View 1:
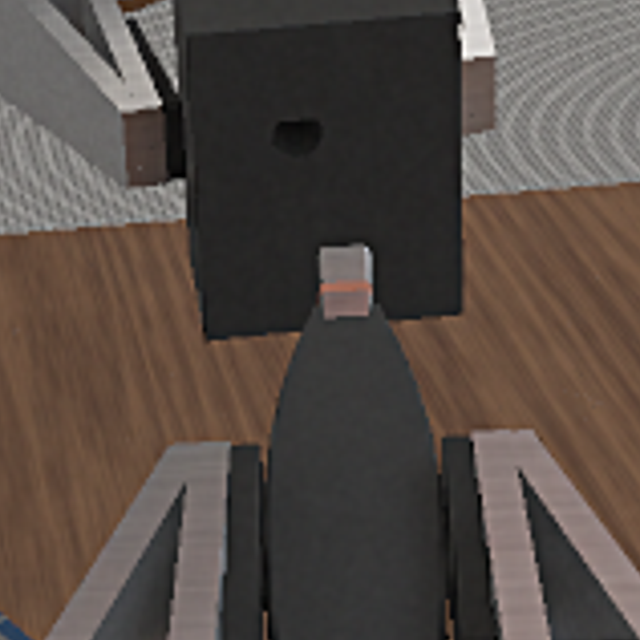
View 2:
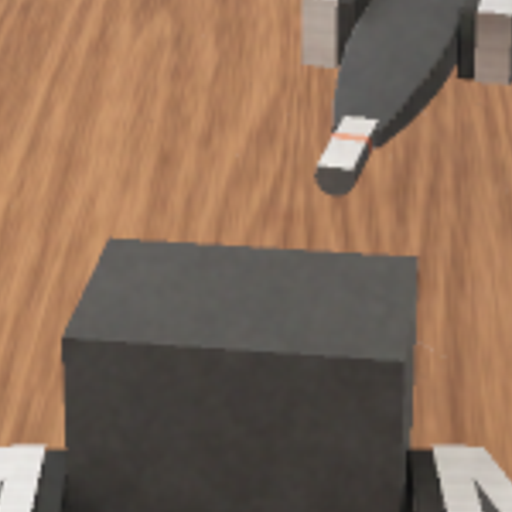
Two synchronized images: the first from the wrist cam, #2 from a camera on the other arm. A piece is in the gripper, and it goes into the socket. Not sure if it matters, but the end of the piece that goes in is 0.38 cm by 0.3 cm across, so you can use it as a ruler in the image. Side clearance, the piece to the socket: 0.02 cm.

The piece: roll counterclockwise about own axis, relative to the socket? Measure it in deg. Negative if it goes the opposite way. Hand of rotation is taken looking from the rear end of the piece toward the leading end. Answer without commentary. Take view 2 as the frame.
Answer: 0.0
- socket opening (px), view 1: (297, 134)

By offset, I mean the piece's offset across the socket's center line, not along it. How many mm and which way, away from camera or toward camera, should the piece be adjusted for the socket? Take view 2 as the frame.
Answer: 3.6 mm away from the camera.

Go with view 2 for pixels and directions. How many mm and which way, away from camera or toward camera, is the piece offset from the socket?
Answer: 3.6 mm toward the camera.
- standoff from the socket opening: 28.3 mm
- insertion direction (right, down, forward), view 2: [-0.14, 0.39, -0.91]
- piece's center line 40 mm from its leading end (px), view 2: (420, 18)
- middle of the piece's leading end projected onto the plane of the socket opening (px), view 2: (298, 327)
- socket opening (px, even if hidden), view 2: (296, 369)
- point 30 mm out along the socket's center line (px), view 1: (350, 313)
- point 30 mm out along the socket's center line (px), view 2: (334, 207)
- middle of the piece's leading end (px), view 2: (334, 177)
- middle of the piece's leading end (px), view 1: (344, 258)

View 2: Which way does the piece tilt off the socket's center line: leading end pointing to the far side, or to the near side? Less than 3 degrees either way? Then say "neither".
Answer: far side

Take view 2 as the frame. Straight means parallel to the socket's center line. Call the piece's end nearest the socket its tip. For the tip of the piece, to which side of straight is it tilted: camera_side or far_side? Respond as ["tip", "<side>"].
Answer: ["tip", "far_side"]
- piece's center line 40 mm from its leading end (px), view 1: (356, 578)
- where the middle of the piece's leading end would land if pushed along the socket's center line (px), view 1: (294, 96)

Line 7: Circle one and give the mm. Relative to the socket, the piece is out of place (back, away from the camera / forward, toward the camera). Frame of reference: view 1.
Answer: Forward, toward the camera, 3.6 mm

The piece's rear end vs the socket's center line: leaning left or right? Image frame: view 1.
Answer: left
